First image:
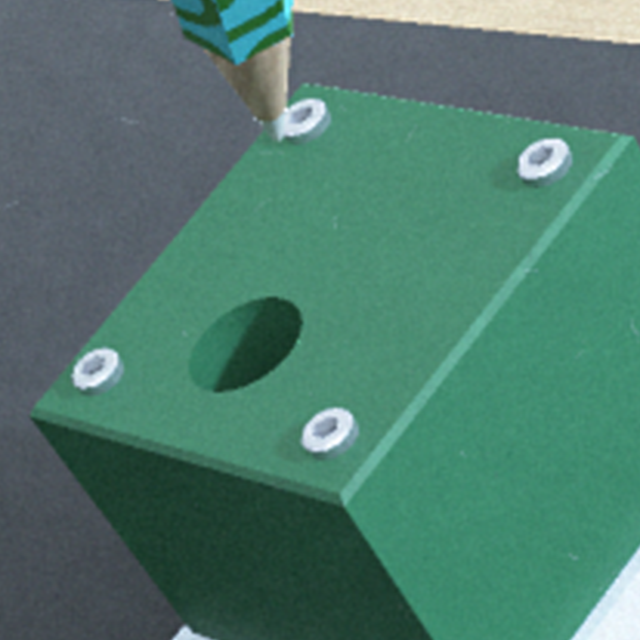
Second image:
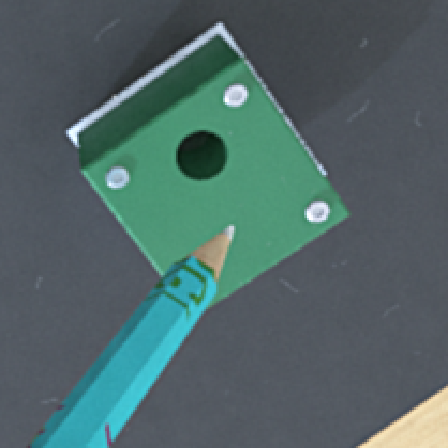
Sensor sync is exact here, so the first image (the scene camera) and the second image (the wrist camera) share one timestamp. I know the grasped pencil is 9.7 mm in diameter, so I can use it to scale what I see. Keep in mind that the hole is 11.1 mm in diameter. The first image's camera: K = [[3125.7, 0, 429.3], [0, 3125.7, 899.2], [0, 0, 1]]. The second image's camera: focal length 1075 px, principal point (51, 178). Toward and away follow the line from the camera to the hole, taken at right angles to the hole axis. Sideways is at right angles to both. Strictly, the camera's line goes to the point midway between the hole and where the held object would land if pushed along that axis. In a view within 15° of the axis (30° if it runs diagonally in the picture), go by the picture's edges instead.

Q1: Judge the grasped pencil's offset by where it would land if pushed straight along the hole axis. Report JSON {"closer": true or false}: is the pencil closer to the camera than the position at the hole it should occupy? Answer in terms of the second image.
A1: {"closer": false}

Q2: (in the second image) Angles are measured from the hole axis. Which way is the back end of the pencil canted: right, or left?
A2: It's canted left.
